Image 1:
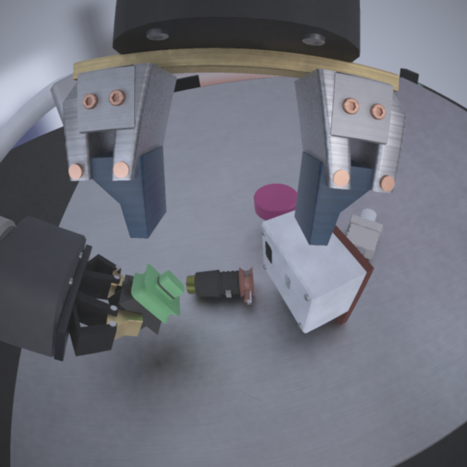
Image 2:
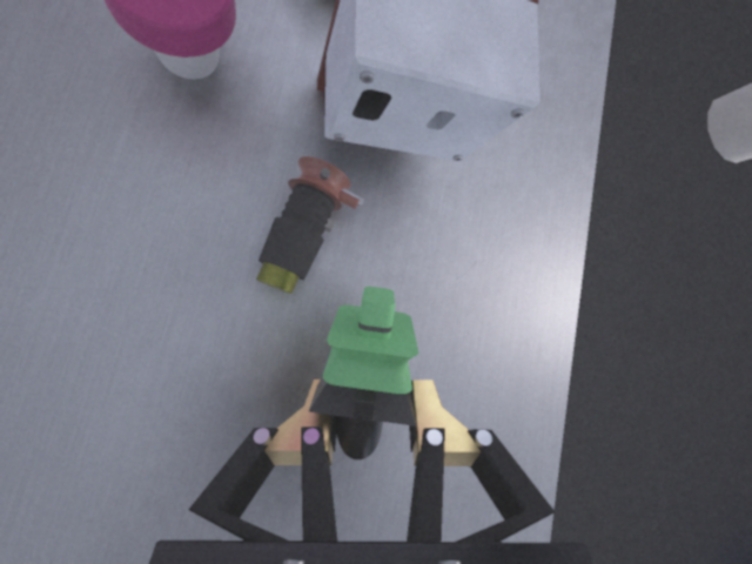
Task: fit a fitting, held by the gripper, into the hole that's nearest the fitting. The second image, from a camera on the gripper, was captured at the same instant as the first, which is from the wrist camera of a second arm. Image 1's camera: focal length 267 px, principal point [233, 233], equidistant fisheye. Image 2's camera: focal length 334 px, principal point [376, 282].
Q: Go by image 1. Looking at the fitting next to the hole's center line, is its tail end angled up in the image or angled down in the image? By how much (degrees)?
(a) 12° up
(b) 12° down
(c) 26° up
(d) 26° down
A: b

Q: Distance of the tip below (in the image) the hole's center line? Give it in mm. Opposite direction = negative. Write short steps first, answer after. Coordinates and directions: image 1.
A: Tip at [176, 281], hole at [268, 252]
Gap along the axis ≈ 70.4 mm
Pushed straight in, it lands at [269, 246]
Its miss has a component of 5.7 px up in the image
Scale that way ≈ 1.36 px/mm
Offset = 5.7 / 1.36 = 4.2 mm
So: -4.2

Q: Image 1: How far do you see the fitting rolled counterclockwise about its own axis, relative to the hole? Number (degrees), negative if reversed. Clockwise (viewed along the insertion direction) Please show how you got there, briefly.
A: Across its tip, its midline runs from [168, 273] to [184, 288]
Matched to the hole, that would run from [168, 276] to [183, 286]
So it's rolled about 19° counterclockwise
So: 19

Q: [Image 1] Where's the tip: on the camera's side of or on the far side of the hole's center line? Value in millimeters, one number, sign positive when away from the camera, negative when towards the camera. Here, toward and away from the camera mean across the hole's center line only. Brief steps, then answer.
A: Image 1: tip at [176, 281], hole at [268, 252]
Image 2: tip at [379, 294], hole at [371, 106]
Let g be the gap along the axis, d the offset away from image 1's camera, and s the offset downward in image 1
s ≈ -4.2 mm
In image 1 it looks 65.7 mm out along the axis: 0.96 g + 0.28 d = 65.7
In image 2 it looks 3.3 mm across the axis (right is positive): -0.82 d + 0.57 s = 3.3
Solving: g = 70.5 mm, d = -6.9 mm
So: -6.9

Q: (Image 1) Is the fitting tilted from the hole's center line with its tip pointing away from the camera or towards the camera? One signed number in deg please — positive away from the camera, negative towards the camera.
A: -18

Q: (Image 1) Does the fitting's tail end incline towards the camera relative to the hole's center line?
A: No
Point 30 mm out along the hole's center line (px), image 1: [231, 267]
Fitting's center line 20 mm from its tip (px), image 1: [154, 295]
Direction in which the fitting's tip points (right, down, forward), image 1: [0.83, -0.55, -0.10]
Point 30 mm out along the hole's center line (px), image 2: [370, 184]
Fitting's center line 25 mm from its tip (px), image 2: [369, 361]
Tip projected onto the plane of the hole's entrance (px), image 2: [380, 93]

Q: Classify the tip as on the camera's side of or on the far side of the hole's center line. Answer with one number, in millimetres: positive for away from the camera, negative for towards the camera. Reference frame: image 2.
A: -7.4

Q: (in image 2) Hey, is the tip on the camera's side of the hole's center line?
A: Yes
